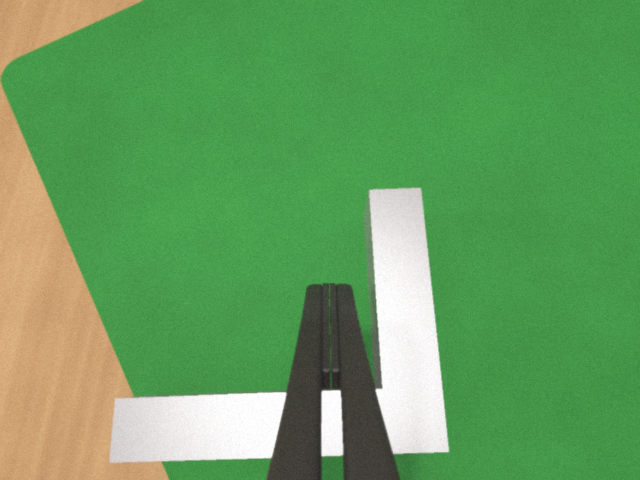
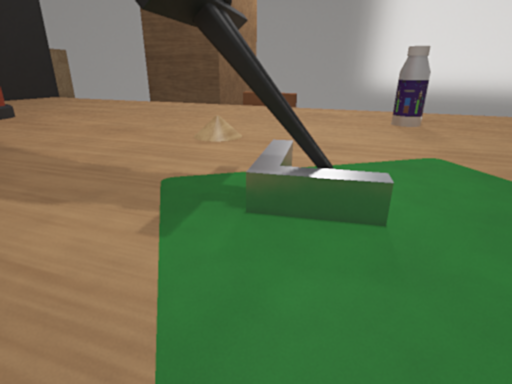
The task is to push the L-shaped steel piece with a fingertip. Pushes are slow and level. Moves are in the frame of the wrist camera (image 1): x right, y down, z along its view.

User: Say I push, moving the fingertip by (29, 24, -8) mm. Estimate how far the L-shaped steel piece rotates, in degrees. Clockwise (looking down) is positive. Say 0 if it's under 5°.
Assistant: 21
